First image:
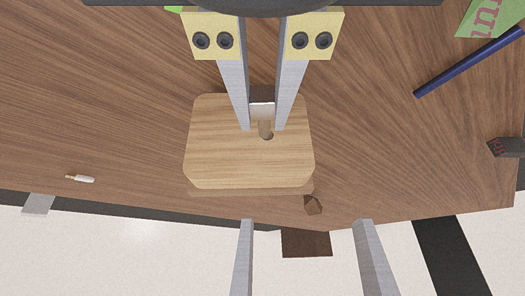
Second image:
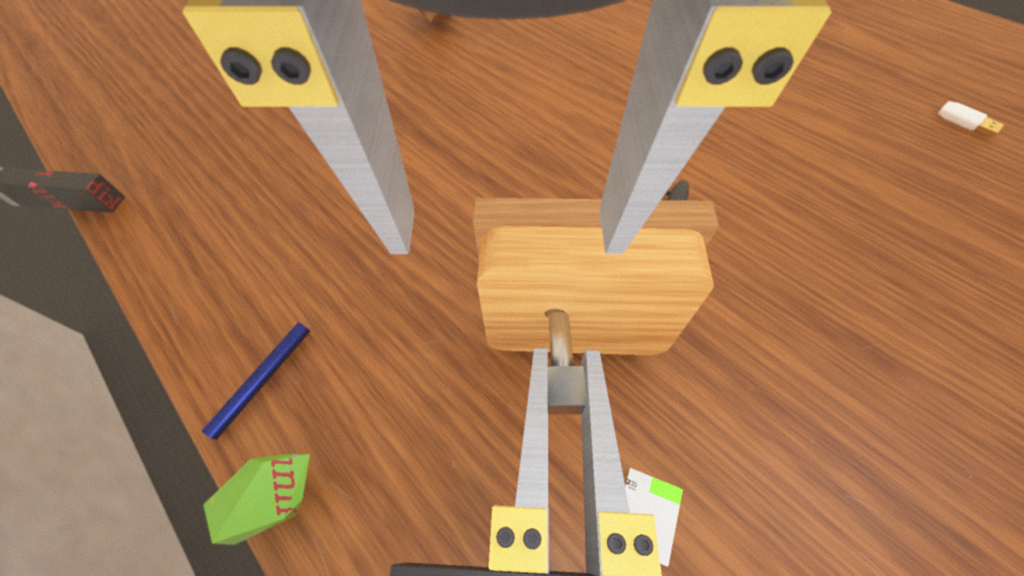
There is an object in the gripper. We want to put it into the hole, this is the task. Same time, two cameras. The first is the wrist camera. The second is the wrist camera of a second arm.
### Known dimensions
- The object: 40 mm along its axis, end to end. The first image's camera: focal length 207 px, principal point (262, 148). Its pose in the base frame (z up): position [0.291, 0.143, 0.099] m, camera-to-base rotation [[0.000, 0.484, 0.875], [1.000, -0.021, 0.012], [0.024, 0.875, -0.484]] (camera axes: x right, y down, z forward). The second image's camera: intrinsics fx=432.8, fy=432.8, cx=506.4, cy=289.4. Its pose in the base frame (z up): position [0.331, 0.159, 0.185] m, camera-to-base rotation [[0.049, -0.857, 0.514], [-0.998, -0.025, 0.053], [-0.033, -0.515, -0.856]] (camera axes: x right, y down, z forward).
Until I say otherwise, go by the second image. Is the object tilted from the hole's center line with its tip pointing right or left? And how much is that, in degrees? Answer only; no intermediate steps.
Left, 3.0°
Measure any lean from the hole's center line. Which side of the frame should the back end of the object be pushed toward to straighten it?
Left
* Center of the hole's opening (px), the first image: (267, 135)
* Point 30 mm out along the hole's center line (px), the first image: (268, 108)
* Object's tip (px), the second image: (558, 316)
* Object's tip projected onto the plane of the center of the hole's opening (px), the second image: (558, 314)
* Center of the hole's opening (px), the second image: (555, 313)
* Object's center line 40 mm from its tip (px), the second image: (565, 409)
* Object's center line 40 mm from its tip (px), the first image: (261, 94)
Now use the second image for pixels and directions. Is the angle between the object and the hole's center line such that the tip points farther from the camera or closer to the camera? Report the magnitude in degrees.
Closer, 1.1°
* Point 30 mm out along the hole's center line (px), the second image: (555, 380)
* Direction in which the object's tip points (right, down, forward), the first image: [0.05, 0.49, 0.87]
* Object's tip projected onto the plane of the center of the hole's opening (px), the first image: (264, 134)
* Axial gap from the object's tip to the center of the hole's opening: 1.1 mm
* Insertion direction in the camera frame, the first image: [0.00, 0.48, 0.88]
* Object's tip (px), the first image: (264, 133)
